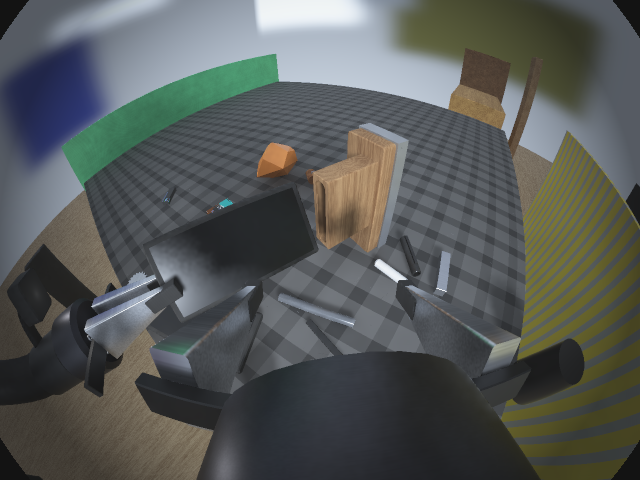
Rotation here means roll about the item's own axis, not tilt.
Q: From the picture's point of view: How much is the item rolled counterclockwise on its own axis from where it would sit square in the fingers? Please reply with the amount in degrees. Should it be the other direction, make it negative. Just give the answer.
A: 18
